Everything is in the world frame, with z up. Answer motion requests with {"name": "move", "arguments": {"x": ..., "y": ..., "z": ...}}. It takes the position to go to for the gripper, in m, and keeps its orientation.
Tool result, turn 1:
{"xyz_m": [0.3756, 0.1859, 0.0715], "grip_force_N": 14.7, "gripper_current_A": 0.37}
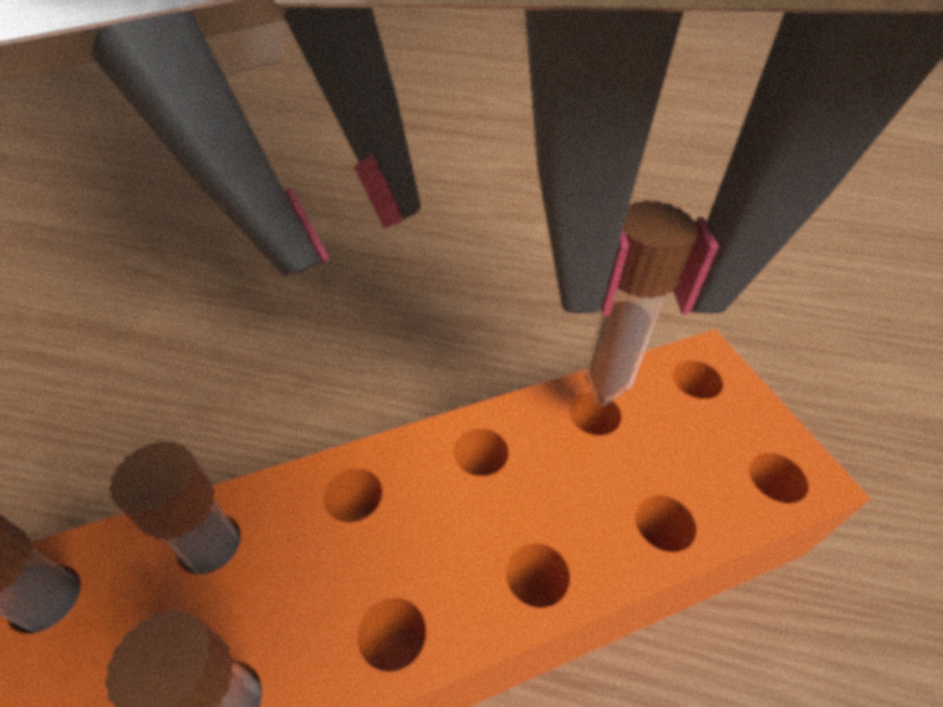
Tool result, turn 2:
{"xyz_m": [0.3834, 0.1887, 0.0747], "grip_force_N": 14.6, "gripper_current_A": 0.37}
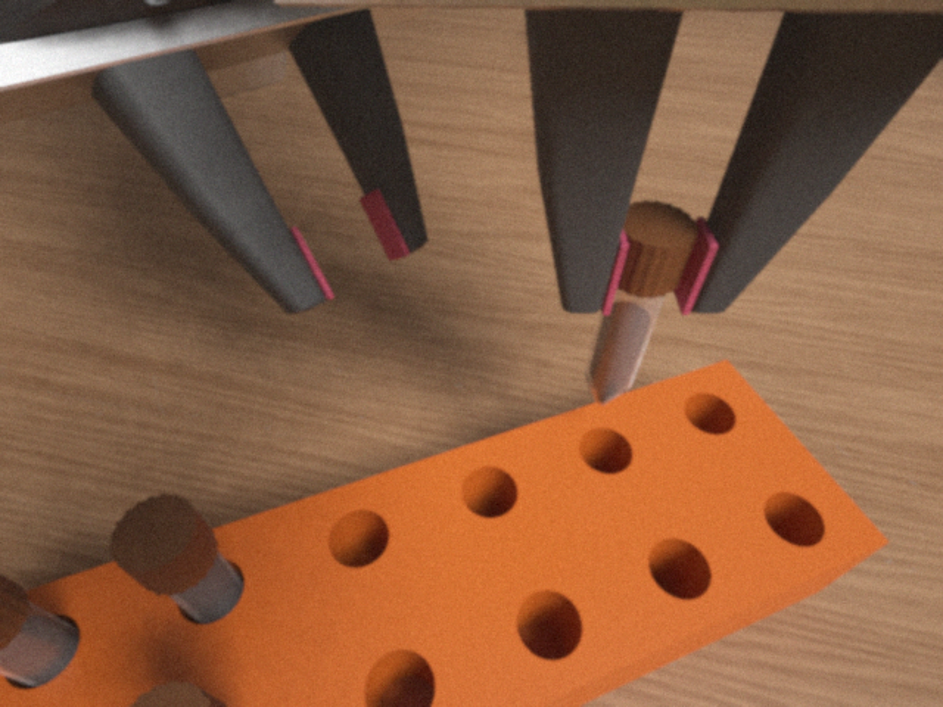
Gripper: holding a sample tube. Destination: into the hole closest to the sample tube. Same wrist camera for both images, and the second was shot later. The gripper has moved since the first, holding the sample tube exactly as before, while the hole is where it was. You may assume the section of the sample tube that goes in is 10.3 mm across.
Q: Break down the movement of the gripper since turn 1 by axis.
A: [0.0078, 0.0028, 0.0032]
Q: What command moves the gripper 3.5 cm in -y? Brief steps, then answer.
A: Now at [0.3834, 0.1887, 0.0747]
Move by [0.0000, -0.0350, 0.0000]
x: 0.3834 + 0.0000 = 0.3834
y: 0.1887 - 0.0350 = 0.1537
z: 0.0747 + 0.0000 = 0.0747
=> {"name": "move", "arguments": {"x": 0.3834, "y": 0.1537, "z": 0.0747}}
